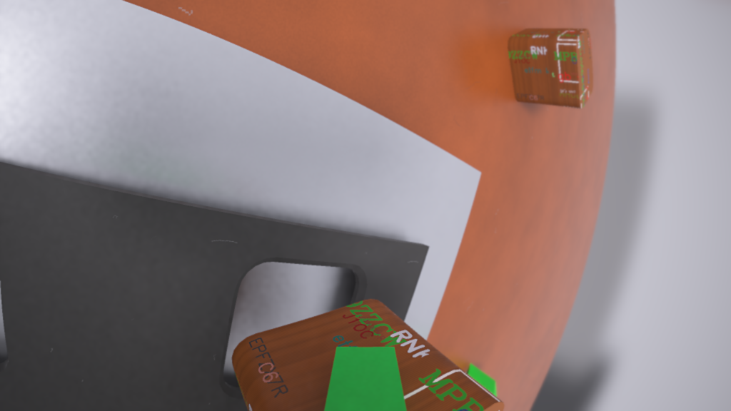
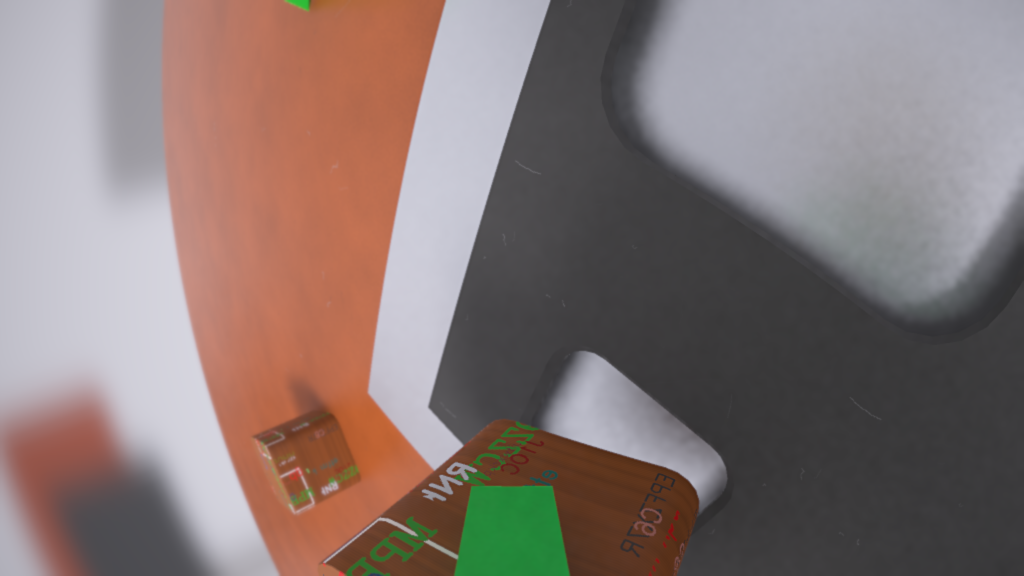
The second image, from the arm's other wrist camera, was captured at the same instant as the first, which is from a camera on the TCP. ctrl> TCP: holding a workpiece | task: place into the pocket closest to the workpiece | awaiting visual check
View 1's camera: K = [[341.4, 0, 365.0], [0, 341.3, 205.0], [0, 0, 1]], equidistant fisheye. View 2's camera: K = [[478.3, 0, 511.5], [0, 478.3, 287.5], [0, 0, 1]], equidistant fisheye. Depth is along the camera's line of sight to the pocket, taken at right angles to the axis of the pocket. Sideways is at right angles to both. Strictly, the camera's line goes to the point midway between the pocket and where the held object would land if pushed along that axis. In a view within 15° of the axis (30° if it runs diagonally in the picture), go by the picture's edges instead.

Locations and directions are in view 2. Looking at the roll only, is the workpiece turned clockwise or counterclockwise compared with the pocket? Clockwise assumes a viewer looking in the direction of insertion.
Counterclockwise
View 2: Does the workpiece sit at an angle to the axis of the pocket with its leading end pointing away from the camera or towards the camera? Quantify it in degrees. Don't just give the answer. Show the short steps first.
If it were straight, the workpiece would be seen about 55° from end-on
It's seen about 50° from end-on
Its tail end leans 55 - 50 = 5° towards the camera, so its leading end points away from the camera
Answer: Away, 5 degrees
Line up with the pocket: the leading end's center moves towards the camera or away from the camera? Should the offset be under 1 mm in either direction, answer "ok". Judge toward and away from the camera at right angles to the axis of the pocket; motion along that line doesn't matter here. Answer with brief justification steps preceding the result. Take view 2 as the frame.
View 2: leading end at (577, 528), pocket at (605, 470)
View 1: leading end at (318, 376), pocket at (298, 333)
Let g be the gap along the axis, d the offset away from view 2's camera, and s the offset to the right in view 2
s ≈ 4.5 mm
In view 2 it looks 11.6 mm out along the axis: 0.74 g + 0.67 d - 0.02 s = 11.6
In view 1 it looks 11.9 mm out along the axis: 0.72 g - 0.39 d - 0.57 s = 11.9
Solving: g = 18.5 mm, d = -3.0 mm
Answer: Away
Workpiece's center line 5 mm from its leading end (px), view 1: (327, 389)
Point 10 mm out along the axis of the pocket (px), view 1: (316, 350)
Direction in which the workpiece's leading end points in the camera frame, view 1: [-0.52, -0.28, 0.81]
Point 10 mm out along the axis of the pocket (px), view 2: (579, 494)
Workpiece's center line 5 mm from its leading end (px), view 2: (565, 545)
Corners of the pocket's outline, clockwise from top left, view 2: (569, 337), (740, 478), (632, 572), (508, 458)
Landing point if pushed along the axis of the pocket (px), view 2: (627, 477)
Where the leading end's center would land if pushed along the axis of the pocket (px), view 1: (283, 341)
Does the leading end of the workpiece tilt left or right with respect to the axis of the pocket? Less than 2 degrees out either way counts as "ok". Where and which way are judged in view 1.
Right
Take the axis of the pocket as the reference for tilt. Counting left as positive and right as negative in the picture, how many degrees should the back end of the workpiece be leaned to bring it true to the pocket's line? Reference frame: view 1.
-10°
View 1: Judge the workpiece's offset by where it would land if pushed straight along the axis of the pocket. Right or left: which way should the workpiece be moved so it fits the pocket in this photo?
right
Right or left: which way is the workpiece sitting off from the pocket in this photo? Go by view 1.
left
